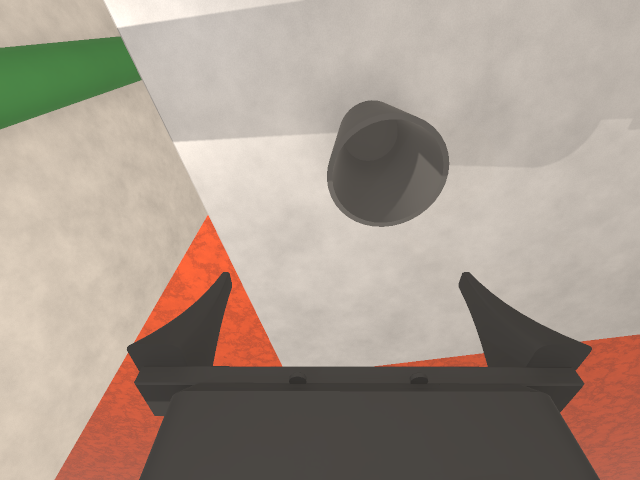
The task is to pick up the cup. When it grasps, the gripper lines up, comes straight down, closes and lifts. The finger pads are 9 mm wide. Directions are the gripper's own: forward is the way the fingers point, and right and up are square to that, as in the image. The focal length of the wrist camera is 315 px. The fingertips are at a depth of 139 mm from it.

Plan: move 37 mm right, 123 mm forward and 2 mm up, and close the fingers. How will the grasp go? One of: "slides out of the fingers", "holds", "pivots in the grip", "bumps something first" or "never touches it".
holds

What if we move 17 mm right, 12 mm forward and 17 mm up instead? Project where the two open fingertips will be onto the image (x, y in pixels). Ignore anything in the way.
(268, 232) and (498, 232)

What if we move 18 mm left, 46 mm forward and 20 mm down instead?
(225, 250) and (394, 250)
